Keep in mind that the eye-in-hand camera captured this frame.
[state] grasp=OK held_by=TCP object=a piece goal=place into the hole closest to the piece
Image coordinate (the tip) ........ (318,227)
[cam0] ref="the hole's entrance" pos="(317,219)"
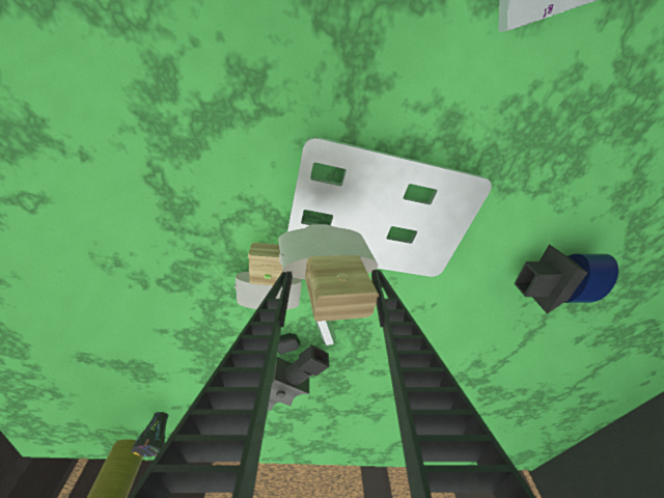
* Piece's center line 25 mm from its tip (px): (325,248)
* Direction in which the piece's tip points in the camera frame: [-0.22, -0.59, 0.78]
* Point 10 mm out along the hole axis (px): (317,226)
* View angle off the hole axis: 29°
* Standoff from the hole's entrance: 16.3 mm
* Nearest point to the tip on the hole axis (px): (317,230)
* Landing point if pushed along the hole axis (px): (317,216)
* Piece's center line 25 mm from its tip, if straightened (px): (319,248)
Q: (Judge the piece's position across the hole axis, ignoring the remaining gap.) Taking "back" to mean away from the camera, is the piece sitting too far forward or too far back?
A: too far forward
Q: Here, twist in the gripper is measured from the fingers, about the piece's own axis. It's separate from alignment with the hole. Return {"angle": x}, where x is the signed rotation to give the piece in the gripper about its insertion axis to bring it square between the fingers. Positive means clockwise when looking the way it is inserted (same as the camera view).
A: {"angle": -8}
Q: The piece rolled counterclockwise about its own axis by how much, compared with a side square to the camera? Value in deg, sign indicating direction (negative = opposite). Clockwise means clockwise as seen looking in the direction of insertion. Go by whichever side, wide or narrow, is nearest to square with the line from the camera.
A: -23
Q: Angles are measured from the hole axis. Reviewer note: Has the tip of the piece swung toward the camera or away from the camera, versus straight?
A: The tip has swung 2° toward the camera.
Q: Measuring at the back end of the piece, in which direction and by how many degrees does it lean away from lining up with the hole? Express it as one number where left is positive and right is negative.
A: -10°
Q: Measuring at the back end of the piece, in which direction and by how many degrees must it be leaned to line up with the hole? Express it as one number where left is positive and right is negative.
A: +10°
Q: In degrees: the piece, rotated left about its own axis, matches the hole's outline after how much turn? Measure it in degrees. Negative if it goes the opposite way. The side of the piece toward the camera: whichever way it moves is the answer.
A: -6
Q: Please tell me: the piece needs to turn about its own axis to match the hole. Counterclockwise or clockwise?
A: Clockwise
